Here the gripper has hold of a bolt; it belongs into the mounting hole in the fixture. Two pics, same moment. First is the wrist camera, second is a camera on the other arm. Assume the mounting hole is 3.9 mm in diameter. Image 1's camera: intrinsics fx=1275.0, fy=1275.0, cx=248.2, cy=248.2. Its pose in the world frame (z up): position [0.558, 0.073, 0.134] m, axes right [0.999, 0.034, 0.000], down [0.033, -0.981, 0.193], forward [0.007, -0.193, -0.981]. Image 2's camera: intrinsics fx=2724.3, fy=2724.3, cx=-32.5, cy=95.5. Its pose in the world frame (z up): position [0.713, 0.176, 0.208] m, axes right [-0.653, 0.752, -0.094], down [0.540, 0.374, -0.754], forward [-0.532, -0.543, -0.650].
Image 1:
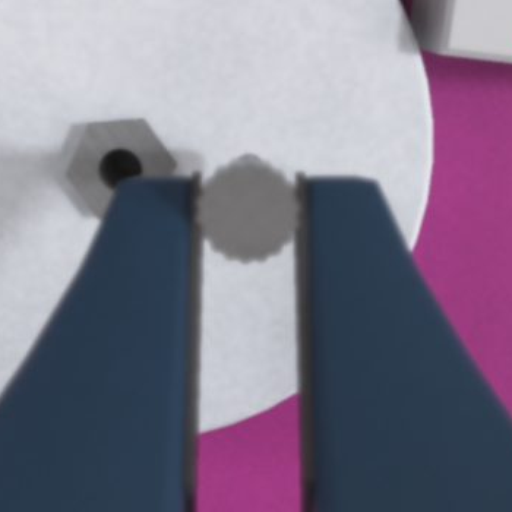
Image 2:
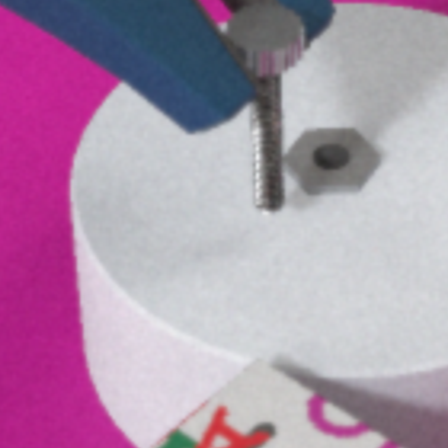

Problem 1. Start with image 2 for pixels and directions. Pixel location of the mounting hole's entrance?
[331, 156]
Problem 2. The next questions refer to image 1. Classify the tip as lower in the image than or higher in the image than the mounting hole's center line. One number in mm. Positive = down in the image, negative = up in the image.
-0.3
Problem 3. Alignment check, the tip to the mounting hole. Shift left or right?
Left
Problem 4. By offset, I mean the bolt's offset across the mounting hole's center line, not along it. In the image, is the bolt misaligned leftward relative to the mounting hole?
No
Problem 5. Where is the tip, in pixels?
[248, 170]
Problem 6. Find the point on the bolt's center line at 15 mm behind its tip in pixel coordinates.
[248, 197]
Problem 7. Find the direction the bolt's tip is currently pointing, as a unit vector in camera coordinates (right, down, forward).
[0.00, -0.19, 0.98]
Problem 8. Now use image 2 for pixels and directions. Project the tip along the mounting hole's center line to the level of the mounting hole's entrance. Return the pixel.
[270, 223]
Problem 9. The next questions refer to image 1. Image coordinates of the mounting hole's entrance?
[120, 170]
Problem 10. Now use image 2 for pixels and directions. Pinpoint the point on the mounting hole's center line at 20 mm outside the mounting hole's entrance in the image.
[329, 1]
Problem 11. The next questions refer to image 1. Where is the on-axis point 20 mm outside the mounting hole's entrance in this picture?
[93, 206]
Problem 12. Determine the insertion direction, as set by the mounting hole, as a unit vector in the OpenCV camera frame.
[0.00, -0.19, 0.98]
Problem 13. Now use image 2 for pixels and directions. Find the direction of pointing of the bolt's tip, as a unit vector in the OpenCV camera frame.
[0.09, 0.75, 0.65]
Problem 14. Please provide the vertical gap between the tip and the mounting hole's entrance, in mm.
2.6
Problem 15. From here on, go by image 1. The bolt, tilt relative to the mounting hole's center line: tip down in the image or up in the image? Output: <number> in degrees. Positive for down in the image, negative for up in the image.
0.0
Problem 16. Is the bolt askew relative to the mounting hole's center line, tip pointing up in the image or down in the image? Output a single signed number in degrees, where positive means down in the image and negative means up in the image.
0.0
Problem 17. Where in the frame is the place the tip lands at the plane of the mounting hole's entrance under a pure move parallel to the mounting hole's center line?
[248, 166]
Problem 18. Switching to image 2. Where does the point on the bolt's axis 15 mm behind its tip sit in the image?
[265, 87]
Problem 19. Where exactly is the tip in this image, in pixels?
[269, 204]
